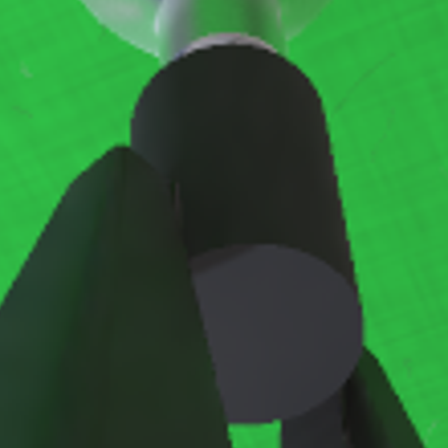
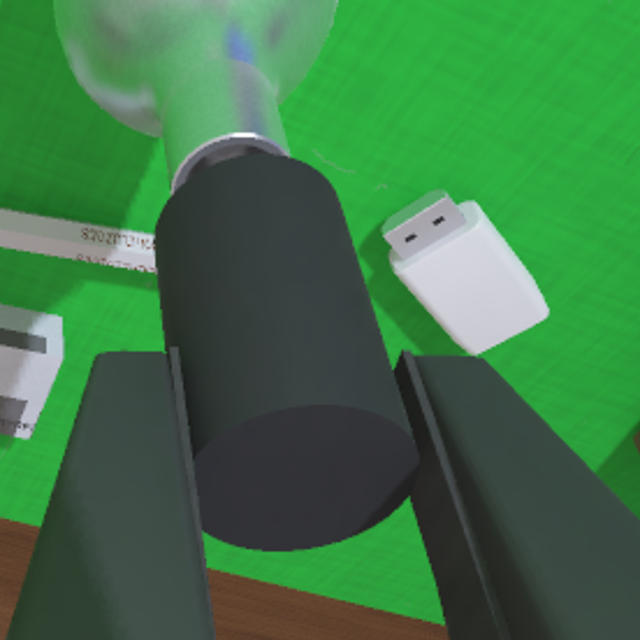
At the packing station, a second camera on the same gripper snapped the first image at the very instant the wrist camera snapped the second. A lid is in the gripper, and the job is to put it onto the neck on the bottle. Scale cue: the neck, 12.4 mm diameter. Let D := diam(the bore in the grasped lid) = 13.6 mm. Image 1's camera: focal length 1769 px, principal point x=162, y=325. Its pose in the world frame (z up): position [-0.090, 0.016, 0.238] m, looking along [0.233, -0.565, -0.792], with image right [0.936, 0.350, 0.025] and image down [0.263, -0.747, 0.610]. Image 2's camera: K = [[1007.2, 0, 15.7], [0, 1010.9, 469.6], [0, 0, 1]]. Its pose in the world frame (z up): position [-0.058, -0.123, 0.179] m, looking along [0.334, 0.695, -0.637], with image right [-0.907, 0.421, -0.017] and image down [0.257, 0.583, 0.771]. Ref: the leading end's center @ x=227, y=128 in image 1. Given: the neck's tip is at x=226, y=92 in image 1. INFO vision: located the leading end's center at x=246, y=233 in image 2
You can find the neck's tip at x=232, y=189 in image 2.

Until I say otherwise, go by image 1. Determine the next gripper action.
It's lined up and straight, so guide it straight on.
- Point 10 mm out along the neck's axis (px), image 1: x=232, y=148
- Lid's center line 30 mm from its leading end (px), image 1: x=248, y=330
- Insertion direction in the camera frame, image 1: [-0.03, -0.61, 0.79]
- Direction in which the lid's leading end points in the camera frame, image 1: [-0.03, -0.61, 0.79]
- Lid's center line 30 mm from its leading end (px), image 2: x=296, y=474
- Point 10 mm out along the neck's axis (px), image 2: x=245, y=252
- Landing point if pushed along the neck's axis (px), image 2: x=237, y=189
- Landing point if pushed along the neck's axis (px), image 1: x=223, y=89
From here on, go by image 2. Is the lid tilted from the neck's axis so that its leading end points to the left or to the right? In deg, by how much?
0.0 degrees
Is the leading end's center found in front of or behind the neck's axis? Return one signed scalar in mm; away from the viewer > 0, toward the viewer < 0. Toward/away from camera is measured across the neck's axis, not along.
0.2
